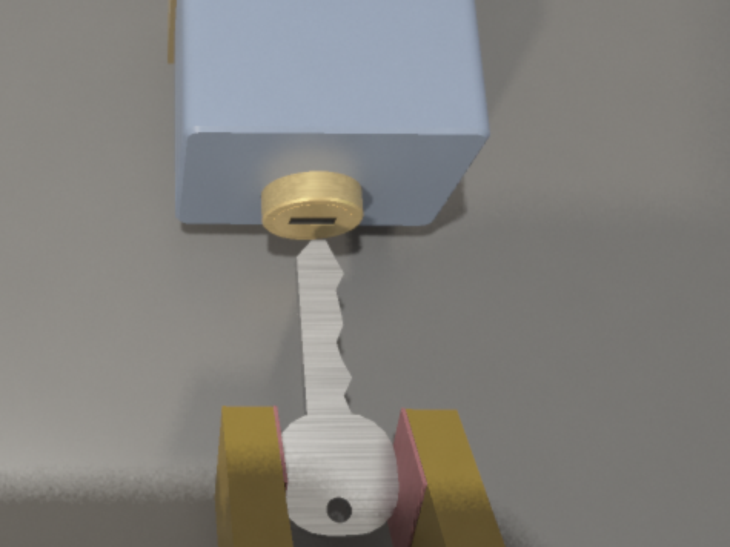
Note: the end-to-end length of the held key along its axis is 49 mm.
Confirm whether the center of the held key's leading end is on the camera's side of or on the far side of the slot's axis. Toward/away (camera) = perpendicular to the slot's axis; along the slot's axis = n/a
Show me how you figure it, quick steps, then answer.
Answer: Leading end at [317, 243], slot at [312, 220]
Gap along the axis ≈ 5.1 mm
Pushed straight in, it lands at [315, 216]
Its miss has a component of 4.2 px towards the camera
Scale that way ≈ 2.36 px/mm
Offset = 4.2 / 2.36 = 1.8 mm
Final answer: camera's side
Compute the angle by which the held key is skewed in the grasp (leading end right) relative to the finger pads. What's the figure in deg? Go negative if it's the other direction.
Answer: -1
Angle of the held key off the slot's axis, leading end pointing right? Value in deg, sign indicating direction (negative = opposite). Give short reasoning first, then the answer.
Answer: Leading end at [317, 243]
30 mm back along its center line: [329, 414]
If it were straight, that would be at [326, 414]
The difference has a component of 3.5 px right
At about 6.29 px/mm, that's 3.5 / 6.29 = 0.6 mm
Its back end leans asin(0.6 / 30) = 1° that way, so its leading end points left
Final answer: -1
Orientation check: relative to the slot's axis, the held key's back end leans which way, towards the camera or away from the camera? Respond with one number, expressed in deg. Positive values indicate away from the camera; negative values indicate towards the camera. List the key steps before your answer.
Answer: Leading end at [317, 243]
30 mm back along its center line: [329, 414]
If it were straight, that would be at [326, 414]
The difference has a component of 0.3 px away from the camera
At about 1.45 px/mm, that's 0.3 / 1.45 = 0.2 mm
Its back end leans asin(0.2 / 30) = 0° that way
Final answer: 0
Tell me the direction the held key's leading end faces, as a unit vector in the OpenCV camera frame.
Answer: [-0.01, -0.95, 0.33]
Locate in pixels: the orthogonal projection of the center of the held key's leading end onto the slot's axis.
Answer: [313, 247]
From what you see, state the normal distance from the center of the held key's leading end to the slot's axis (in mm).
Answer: 1.9 mm
